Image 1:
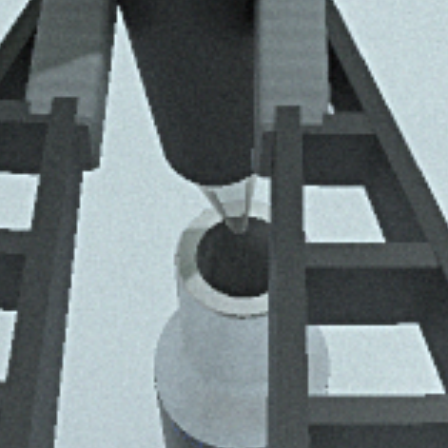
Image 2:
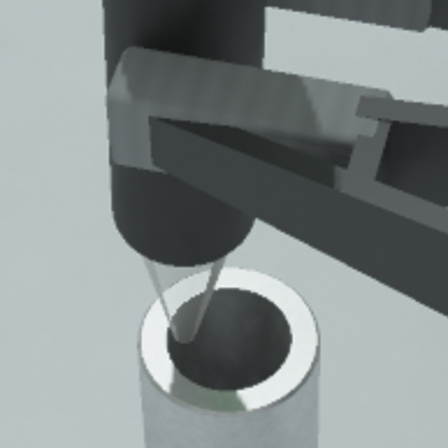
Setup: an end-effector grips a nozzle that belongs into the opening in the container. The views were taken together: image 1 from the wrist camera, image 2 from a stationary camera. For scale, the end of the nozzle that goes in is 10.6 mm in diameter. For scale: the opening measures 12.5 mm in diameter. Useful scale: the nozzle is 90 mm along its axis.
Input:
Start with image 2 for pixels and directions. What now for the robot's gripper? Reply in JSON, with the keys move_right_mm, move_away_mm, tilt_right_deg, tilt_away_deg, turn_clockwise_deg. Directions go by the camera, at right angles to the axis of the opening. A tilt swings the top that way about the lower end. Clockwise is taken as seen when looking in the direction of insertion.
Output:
{"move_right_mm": 4.4, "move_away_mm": -0.6, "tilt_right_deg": -2, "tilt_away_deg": 6, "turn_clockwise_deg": 0}
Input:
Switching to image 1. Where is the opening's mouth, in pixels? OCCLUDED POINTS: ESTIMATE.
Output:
(243, 256)
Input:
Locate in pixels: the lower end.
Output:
(238, 227)
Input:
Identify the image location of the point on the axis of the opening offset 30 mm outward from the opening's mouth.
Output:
(245, 129)
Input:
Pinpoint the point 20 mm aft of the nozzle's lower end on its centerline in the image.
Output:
(222, 153)
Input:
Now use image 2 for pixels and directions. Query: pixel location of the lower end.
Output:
(184, 334)
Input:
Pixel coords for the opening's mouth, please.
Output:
(228, 338)
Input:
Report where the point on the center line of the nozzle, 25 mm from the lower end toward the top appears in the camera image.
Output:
(184, 198)
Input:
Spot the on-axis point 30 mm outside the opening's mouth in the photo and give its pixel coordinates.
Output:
(223, 143)
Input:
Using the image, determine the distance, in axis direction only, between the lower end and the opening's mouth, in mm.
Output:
0.3
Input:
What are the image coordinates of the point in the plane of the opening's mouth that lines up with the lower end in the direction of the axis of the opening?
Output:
(184, 335)
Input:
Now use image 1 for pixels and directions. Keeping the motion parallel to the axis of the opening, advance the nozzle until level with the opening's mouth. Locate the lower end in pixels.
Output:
(238, 228)
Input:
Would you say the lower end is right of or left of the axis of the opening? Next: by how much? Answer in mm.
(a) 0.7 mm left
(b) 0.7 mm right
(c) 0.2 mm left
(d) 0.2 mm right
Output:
a
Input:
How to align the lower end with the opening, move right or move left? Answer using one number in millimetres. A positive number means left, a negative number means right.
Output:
-0.7
